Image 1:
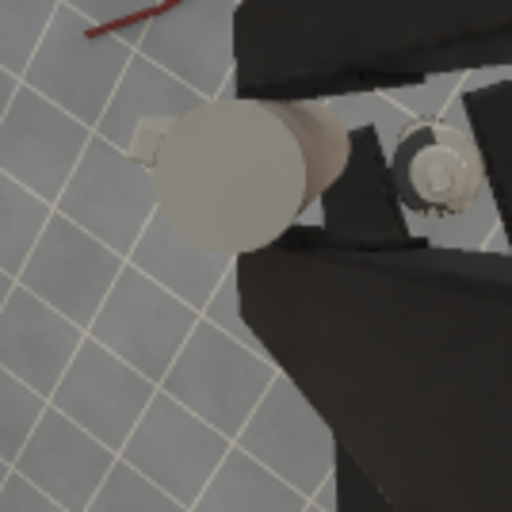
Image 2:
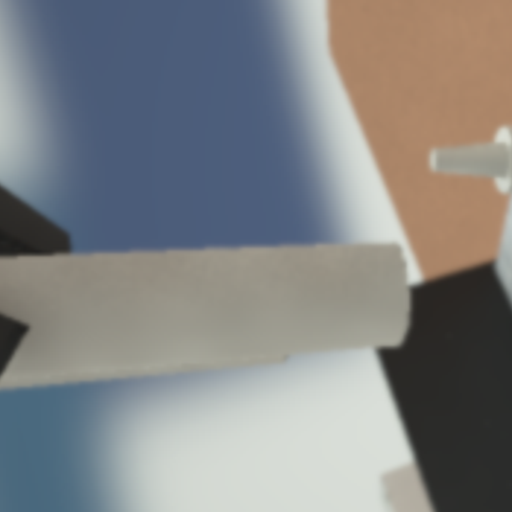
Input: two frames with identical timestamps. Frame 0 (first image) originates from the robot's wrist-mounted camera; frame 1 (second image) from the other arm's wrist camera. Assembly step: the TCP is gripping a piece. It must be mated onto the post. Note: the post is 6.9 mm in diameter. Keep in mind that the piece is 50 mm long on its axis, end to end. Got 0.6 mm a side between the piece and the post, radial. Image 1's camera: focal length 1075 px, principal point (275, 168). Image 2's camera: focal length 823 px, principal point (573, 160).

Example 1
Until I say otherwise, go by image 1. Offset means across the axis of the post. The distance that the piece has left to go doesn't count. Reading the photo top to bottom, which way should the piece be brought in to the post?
Toward the bottom
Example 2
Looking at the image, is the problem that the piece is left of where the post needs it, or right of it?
It's left of it.
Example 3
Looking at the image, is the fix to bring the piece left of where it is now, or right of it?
The fix is to bring it right.
